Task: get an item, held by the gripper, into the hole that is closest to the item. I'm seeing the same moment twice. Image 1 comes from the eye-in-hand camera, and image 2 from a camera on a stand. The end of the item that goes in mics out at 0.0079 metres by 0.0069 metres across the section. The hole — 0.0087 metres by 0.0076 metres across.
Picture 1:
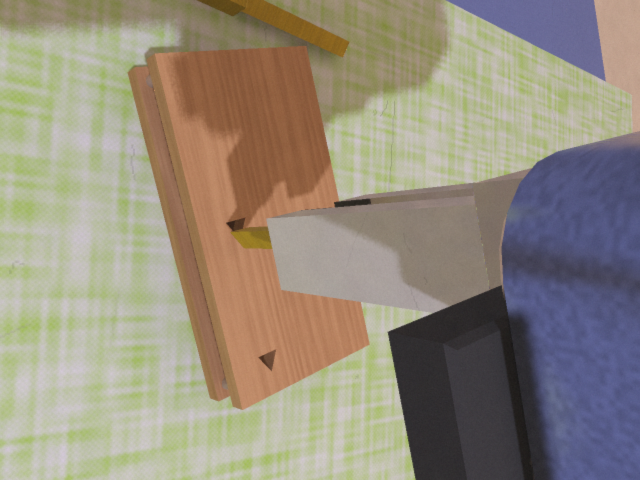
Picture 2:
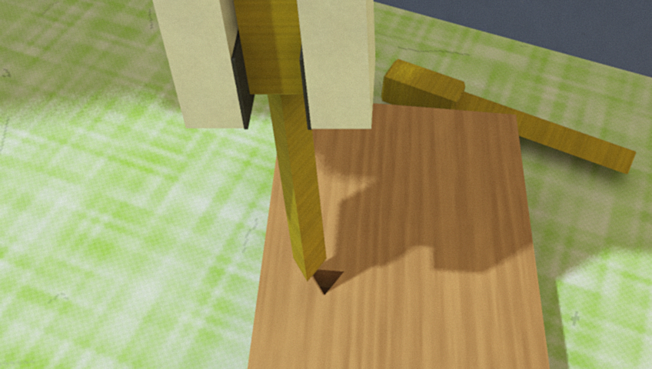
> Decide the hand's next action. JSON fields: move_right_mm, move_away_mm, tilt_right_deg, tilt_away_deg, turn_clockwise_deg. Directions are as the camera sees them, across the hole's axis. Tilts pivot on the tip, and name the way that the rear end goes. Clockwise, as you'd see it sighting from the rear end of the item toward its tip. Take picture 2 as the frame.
{"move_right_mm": 4.2, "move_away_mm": 2.8, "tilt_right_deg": 7, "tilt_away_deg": 0, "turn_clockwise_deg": -1}
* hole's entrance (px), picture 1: (237, 226)
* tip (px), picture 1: (240, 235)
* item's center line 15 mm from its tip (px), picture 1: (259, 235)
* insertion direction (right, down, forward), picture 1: [-0.63, 0.04, 0.77]
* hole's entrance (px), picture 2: (325, 278)
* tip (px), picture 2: (309, 266)
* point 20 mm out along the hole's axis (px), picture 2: (330, 225)
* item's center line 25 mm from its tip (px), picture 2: (299, 195)
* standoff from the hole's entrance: 8 mm
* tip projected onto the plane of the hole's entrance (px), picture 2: (307, 286)
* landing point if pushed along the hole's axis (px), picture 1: (229, 236)
